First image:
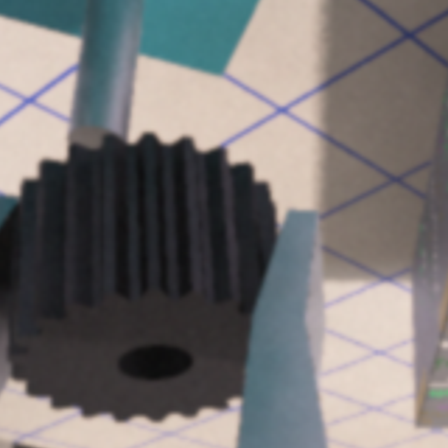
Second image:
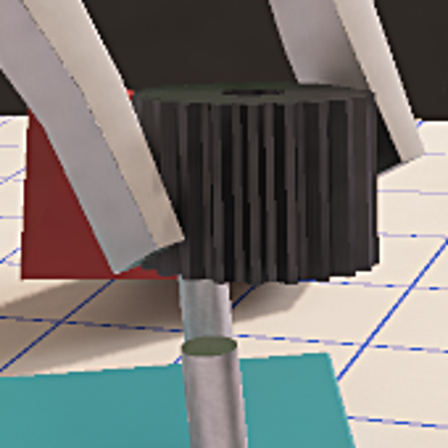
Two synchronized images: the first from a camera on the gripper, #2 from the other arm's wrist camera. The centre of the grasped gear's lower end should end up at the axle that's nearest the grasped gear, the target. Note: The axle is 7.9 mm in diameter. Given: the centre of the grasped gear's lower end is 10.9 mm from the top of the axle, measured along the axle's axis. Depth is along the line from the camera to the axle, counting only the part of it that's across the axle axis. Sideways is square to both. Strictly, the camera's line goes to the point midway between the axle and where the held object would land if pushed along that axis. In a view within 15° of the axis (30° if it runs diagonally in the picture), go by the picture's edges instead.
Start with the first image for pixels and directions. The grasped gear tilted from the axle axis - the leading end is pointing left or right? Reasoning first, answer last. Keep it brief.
Leading end at (150, 213)
20 mm back along its center line: (154, 340)
If it were straight, that would be at (136, 348)
The difference has a component of 16.5 px right
At about 8.35 px/mm, that's 16.5 / 8.35 = 2.0 mm
Its back end leans asin(2.0 / 20) = 6° that way, so its leading end points left
Answer: left
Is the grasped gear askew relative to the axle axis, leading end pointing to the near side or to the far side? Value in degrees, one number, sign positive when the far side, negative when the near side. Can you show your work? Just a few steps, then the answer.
If it were straight, the grasped gear would be seen about 59° from end-on
It's seen about 53° from end-on
Its back end leans 59 - 53 = 6° to the near side, so its leading end points to the far side
Answer: +6
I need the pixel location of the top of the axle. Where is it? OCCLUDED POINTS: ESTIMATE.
(97, 143)
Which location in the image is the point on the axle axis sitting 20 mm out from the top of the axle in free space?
(80, 270)
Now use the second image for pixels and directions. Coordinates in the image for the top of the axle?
(208, 346)
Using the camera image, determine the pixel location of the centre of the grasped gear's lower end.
(255, 260)
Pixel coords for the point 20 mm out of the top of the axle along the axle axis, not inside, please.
(194, 206)
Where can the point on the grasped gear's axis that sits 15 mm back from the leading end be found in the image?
(253, 152)
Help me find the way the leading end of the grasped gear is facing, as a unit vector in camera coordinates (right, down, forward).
[0.02, 1.00, 0.01]
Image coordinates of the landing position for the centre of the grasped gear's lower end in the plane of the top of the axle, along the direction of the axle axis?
(263, 335)
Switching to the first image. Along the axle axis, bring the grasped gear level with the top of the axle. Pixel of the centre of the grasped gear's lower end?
(157, 147)
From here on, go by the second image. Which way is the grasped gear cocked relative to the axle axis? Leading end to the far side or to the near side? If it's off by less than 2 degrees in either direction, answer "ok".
near side
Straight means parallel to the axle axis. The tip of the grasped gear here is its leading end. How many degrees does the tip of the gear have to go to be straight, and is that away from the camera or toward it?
8°, away from the camera
